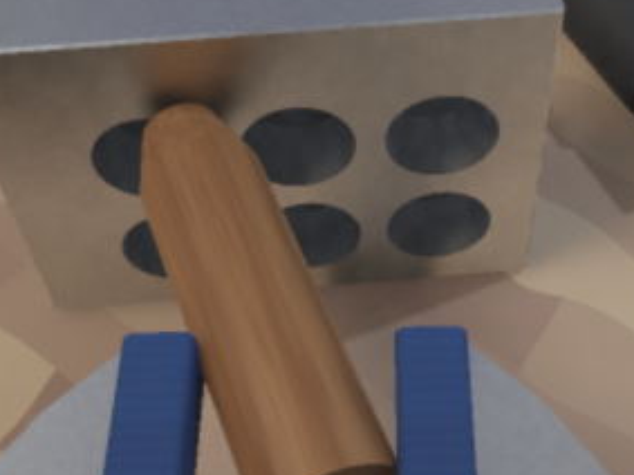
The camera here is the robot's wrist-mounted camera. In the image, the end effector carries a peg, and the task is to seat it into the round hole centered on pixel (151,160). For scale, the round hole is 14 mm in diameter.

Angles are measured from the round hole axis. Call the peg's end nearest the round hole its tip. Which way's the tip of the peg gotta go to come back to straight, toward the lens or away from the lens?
Toward
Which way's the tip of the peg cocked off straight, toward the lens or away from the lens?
Away
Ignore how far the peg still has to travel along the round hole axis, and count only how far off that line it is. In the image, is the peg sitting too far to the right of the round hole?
Yes
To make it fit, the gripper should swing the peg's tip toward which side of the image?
Right
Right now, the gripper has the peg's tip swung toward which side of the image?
Left
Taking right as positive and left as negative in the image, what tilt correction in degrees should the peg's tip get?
16°
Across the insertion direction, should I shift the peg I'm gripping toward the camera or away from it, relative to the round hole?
I should shift it away from the camera.
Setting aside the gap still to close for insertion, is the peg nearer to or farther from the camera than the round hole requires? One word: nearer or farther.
nearer
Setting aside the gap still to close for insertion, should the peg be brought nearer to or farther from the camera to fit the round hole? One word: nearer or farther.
farther
